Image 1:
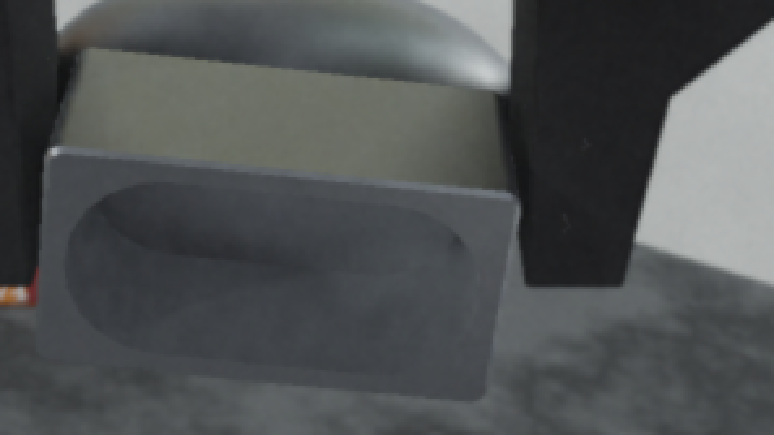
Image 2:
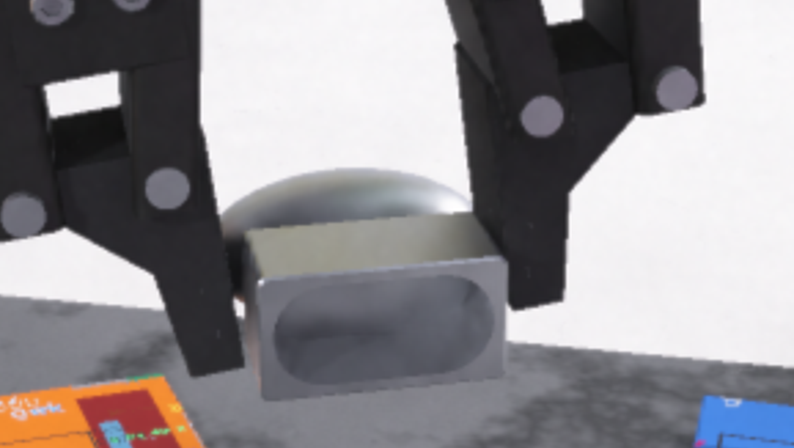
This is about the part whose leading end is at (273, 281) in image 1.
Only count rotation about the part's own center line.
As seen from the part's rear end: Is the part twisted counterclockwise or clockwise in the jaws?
counterclockwise
